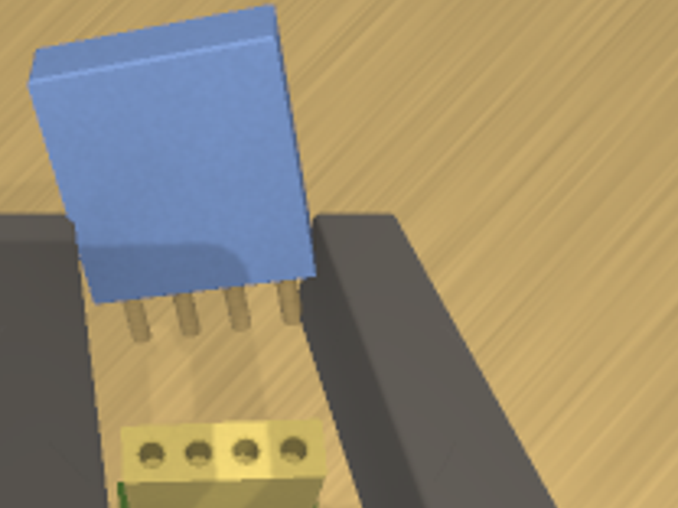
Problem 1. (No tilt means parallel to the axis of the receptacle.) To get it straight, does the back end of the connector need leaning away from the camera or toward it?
Toward the camera
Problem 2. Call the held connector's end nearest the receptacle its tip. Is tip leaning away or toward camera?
toward
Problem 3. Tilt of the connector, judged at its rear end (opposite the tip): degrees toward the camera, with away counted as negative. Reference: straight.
-29°
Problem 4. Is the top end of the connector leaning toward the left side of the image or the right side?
Left side
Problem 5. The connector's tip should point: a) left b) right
a
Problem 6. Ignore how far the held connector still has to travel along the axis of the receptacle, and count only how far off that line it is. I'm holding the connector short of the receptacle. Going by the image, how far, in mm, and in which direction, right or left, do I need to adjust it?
1.2 mm, right
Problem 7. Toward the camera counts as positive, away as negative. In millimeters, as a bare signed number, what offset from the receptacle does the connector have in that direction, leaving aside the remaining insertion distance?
-9.0
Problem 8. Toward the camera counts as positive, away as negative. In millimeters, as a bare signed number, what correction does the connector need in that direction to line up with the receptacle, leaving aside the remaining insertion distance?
9.0
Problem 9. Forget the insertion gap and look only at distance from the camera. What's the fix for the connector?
Move it toward the camera.
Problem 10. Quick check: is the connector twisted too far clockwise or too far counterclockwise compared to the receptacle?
clockwise
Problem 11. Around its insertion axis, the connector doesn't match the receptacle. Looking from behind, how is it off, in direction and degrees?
Clockwise by 2°
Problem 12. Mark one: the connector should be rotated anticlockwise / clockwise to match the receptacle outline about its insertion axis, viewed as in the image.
anticlockwise
